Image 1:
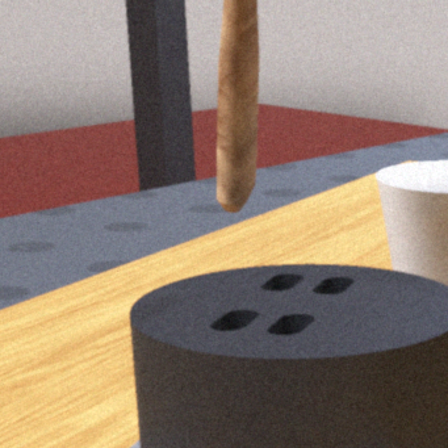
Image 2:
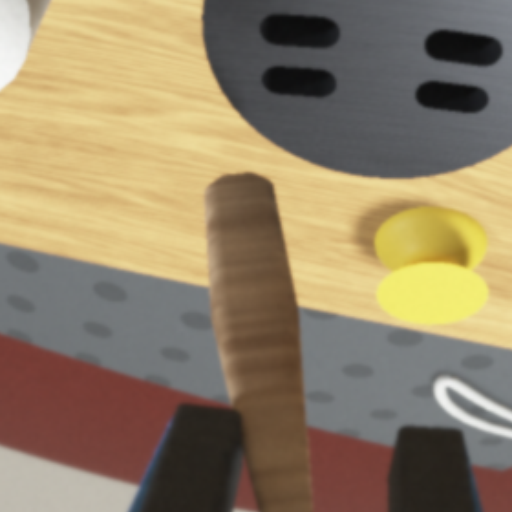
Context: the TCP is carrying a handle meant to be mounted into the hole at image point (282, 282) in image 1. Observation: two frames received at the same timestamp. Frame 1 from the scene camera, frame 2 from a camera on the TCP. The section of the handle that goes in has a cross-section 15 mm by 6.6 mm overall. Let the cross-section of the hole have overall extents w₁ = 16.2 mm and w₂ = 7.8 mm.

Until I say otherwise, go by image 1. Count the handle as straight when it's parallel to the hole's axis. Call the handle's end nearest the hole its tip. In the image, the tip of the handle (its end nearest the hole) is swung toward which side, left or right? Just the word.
left
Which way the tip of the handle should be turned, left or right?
It should be turned to the right.
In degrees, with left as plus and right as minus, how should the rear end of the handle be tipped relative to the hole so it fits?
+4°
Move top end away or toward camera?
away
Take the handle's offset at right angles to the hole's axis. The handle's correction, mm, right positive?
10.6 mm
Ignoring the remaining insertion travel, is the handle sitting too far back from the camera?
Yes.
